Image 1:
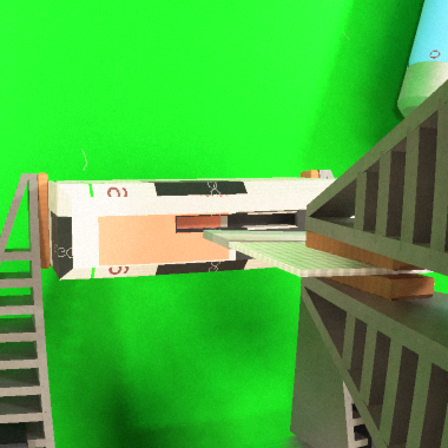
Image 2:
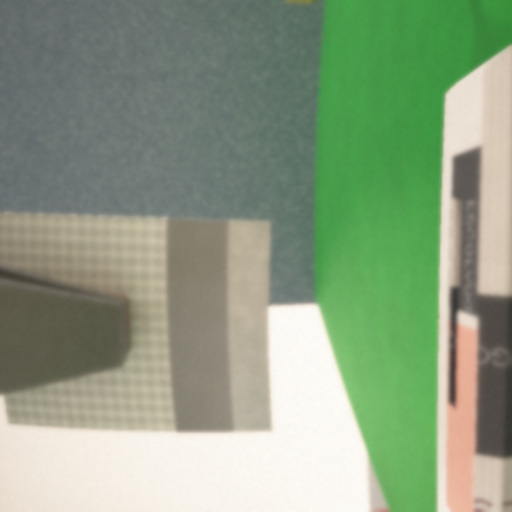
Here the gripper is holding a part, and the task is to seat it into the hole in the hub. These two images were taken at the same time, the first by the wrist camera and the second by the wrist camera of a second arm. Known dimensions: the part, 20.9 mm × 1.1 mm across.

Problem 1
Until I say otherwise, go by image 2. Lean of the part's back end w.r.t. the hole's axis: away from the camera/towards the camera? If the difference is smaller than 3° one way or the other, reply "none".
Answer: none
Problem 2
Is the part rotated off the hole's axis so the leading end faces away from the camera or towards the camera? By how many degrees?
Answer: away, 1.8°
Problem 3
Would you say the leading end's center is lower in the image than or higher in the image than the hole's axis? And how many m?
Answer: lower, 0.002 m
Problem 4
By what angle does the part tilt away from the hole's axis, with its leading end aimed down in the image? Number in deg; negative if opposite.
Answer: -0.3
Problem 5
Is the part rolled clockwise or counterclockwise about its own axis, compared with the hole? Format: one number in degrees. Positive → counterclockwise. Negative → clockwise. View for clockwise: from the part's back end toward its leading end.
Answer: -3.7
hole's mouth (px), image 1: (238, 221)
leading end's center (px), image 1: (272, 235)
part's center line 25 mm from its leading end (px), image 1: (370, 264)
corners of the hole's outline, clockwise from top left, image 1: (177, 217), (296, 212), (296, 225), (177, 231)
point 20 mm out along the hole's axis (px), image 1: (290, 232)
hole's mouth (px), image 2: (453, 303)
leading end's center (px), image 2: (268, 330)
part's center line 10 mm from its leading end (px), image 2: (168, 329)
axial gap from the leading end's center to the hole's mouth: 0.019 m
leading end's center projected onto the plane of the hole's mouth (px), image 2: (454, 327)
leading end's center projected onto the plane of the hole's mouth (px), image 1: (225, 224)
